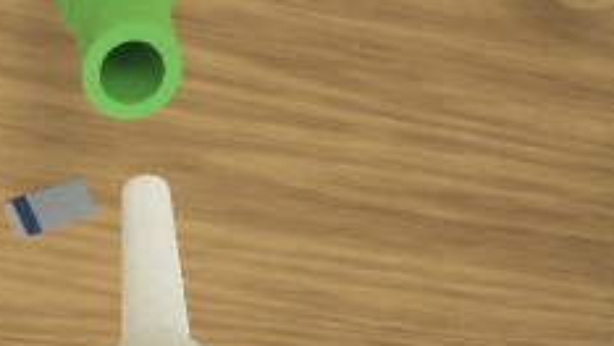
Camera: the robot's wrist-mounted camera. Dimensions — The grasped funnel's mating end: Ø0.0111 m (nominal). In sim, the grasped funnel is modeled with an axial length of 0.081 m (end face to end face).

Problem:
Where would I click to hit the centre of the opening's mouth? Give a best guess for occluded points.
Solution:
(131, 73)
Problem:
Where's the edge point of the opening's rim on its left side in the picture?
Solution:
(99, 82)
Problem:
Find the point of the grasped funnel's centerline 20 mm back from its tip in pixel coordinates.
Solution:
(150, 271)
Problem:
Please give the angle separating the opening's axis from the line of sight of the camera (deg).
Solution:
30
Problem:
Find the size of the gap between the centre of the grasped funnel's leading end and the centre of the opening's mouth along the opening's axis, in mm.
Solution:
25.5
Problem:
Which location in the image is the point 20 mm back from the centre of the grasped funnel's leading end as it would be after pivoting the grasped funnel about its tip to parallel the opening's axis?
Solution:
(159, 267)
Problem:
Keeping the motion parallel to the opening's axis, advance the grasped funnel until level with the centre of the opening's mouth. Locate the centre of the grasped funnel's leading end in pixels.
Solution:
(131, 117)
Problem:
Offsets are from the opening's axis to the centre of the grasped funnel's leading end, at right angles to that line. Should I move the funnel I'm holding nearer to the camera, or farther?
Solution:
I should move it nearer.
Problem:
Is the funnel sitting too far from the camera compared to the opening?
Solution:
Yes
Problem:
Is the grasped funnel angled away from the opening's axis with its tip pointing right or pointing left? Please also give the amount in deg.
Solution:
4 degrees right
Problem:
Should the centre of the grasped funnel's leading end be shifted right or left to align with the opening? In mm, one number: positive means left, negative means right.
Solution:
-1.7
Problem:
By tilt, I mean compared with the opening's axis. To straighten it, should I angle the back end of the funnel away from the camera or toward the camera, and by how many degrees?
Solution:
Toward the camera, 2 degrees
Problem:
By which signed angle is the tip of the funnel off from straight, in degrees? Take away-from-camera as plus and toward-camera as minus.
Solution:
-2°
